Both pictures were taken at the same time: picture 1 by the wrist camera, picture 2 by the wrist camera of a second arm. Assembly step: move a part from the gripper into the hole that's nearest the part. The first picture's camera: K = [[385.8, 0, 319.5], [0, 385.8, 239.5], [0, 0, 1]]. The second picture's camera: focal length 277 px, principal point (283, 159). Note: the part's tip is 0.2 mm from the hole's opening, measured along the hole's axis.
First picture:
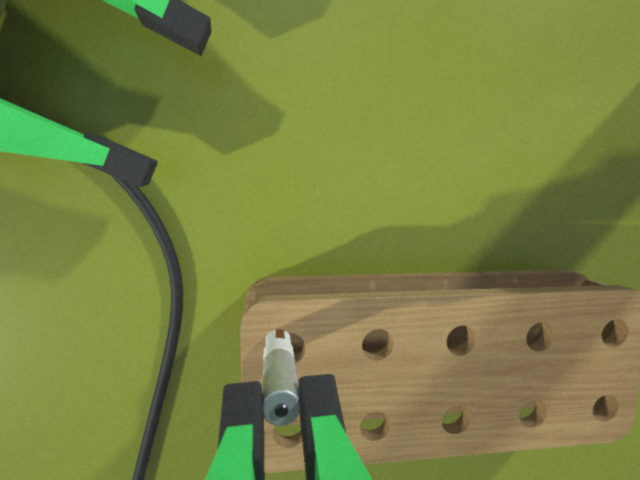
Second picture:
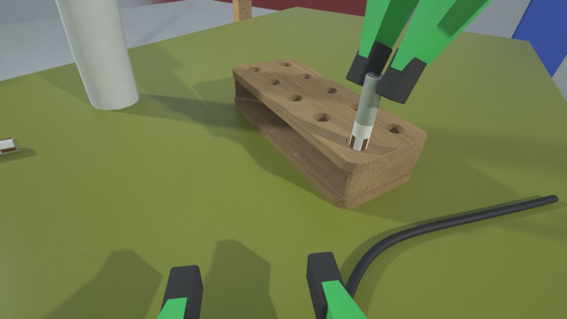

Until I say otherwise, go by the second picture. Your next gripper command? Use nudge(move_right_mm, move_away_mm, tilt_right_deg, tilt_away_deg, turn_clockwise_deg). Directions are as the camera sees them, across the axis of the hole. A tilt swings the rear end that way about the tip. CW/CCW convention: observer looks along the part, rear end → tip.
nudge(-1.3, 5.1, 0, 0, 0)
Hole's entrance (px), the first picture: (289, 349)
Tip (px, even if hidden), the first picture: (277, 342)
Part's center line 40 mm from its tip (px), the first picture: (281, 400)
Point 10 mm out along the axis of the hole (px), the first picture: (290, 360)
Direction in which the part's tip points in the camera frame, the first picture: [-0.13, -0.15, 0.98]
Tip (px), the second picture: (357, 146)
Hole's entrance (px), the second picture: (356, 141)
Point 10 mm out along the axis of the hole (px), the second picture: (360, 127)
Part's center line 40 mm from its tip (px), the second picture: (374, 82)
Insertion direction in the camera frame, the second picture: [-0.05, 0.79, 0.60]
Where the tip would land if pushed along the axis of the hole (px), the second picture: (357, 146)
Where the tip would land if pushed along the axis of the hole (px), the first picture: (277, 341)

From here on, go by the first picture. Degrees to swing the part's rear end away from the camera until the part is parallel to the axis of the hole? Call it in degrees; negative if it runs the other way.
-0.3
